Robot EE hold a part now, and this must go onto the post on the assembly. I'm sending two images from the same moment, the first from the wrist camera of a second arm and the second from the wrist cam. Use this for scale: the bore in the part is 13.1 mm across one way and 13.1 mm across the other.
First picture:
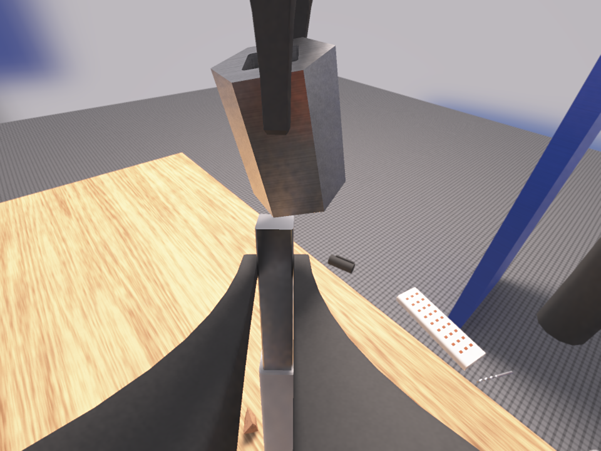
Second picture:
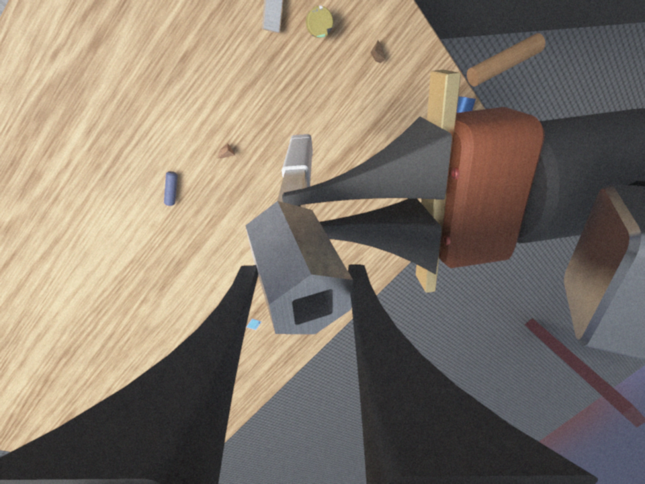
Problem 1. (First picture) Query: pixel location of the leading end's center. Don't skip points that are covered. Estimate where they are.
[299, 188]

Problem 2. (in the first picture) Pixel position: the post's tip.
[275, 221]

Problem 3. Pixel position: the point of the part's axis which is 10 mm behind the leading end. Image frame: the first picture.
[293, 162]

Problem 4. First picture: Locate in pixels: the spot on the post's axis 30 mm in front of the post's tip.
[272, 130]

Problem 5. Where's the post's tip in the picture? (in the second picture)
[286, 233]

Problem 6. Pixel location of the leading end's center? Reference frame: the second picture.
[281, 232]

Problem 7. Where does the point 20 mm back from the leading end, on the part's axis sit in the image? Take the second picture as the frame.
[295, 265]

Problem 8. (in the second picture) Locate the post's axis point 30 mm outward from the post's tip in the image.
[279, 276]

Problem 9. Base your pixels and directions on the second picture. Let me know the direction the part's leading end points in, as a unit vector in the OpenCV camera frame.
[-0.34, -0.62, 0.70]

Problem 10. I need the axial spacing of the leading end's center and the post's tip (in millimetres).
12.0 mm

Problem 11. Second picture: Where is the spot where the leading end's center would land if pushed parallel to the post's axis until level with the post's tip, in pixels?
[284, 217]

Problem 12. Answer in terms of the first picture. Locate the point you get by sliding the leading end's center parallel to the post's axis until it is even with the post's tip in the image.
[298, 221]

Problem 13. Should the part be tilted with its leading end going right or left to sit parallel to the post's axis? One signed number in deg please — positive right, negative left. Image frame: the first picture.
-11

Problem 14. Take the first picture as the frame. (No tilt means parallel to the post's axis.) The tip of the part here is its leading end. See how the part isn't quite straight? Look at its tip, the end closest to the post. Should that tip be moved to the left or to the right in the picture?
Left

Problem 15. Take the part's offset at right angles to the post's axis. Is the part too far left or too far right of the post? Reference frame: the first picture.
right

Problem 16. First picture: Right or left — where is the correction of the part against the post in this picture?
Left

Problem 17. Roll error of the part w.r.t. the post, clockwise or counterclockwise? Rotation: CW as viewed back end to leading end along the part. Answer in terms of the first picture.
Clockwise

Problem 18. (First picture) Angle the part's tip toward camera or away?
toward

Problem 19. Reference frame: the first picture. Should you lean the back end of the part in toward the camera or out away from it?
away

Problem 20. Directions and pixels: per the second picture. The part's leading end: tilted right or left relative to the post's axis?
Left

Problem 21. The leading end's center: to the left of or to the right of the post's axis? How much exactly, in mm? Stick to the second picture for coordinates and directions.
Left, 2.4 mm

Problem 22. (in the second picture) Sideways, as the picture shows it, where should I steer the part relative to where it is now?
Further right

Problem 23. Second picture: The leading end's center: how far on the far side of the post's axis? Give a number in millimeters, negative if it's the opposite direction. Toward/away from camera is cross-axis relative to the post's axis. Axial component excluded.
-7.7

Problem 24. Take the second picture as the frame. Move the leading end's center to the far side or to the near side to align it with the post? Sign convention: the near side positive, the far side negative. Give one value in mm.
-7.7
